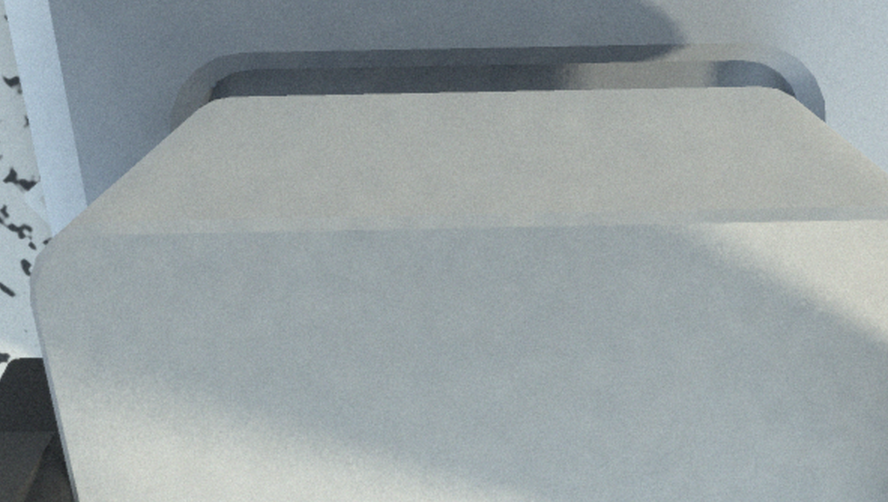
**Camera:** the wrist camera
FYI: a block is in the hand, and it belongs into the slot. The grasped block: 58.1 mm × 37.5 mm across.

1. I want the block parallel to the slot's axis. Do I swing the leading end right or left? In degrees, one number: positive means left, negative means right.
-0.2
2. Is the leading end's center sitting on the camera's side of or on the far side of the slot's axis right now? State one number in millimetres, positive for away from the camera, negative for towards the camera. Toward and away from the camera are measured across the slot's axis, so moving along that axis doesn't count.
0
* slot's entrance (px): (500, 261)
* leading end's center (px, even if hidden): (499, 280)
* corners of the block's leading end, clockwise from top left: (183, 103), (808, 91), (772, 434), (232, 444)
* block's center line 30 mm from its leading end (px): (502, 443)
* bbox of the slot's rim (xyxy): [182, 62, 811, 430]
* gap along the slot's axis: 5 mm
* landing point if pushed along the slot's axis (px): (499, 260)
